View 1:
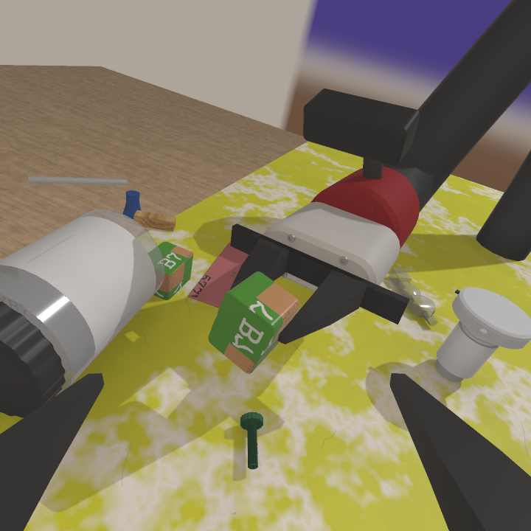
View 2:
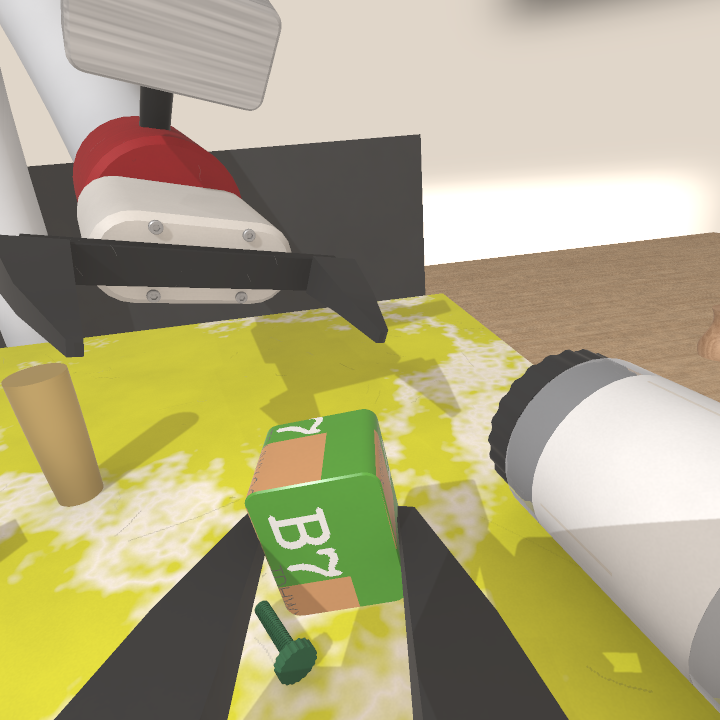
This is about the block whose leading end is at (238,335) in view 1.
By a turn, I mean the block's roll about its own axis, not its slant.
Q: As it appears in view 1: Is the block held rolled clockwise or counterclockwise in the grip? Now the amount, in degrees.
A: 12 deg clockwise
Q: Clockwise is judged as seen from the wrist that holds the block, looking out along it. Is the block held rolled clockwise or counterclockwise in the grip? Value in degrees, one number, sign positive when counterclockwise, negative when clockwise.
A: +12
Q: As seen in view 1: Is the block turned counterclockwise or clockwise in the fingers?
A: clockwise
